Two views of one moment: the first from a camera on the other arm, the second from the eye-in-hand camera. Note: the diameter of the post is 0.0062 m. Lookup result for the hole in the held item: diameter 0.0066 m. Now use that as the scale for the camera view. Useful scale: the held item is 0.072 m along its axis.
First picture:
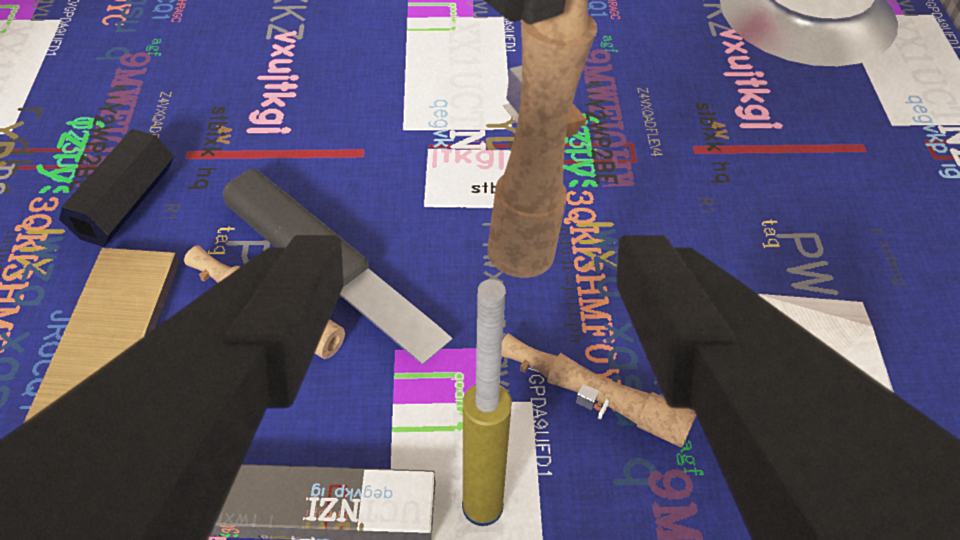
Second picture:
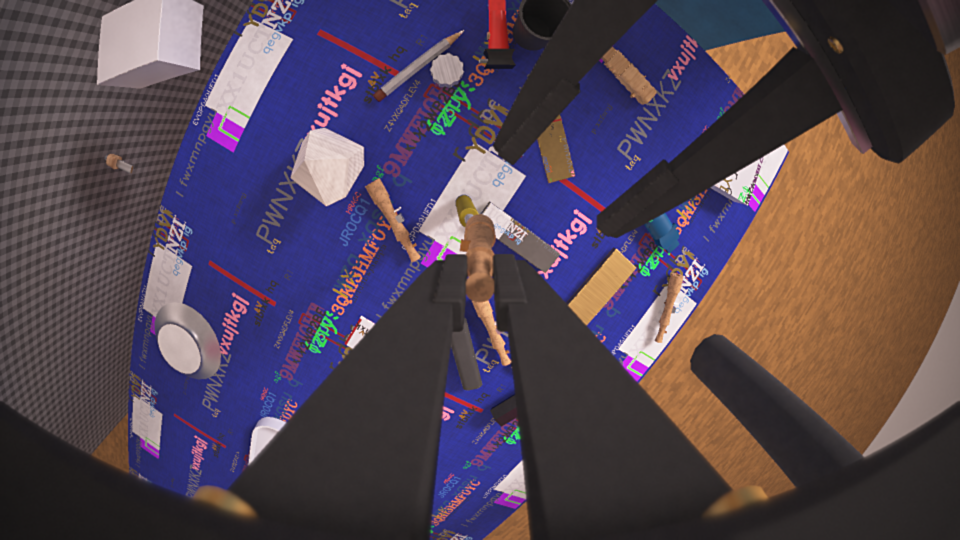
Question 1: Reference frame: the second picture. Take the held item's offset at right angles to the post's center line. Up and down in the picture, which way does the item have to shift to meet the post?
Down
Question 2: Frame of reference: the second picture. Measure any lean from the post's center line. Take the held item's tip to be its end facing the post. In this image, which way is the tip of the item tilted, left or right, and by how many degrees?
Right, 5 degrees
